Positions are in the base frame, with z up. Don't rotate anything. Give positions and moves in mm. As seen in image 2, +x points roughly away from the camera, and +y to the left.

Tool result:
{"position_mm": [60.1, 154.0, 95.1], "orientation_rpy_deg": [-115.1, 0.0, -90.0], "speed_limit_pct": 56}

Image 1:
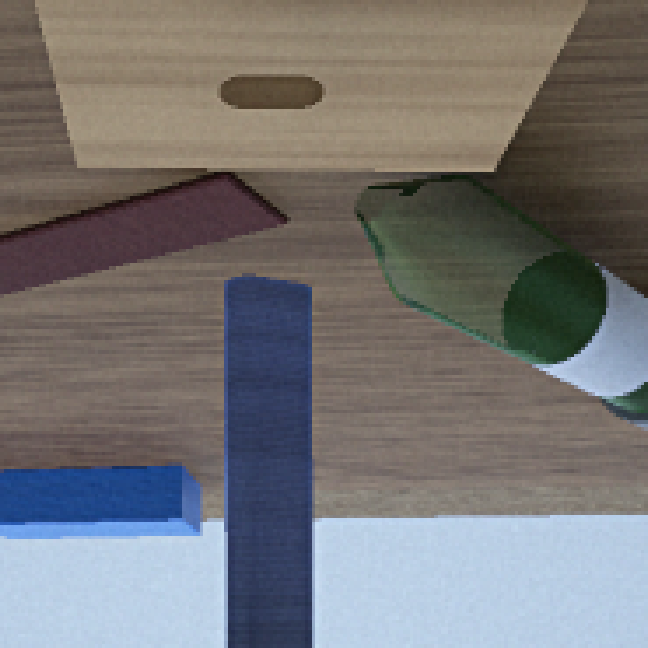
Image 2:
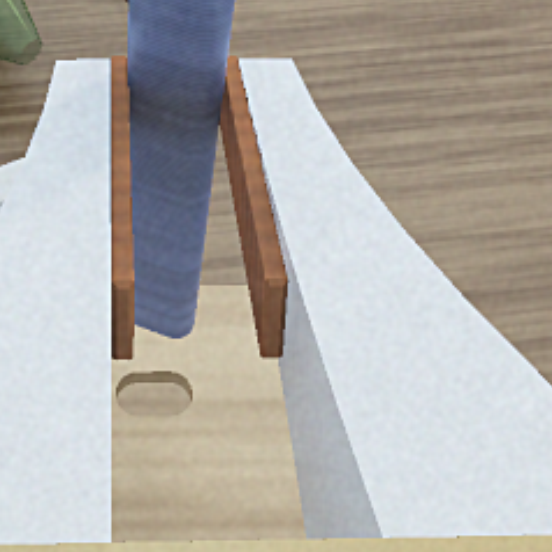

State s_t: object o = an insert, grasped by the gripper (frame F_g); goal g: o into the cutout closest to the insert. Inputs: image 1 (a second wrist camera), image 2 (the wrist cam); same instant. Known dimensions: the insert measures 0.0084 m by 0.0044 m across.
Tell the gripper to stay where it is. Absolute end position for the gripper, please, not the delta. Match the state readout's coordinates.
[60.1, 154.0, 95.1]
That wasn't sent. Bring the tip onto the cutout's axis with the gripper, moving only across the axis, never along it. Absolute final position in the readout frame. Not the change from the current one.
[57.5, 154.2, 95.1]
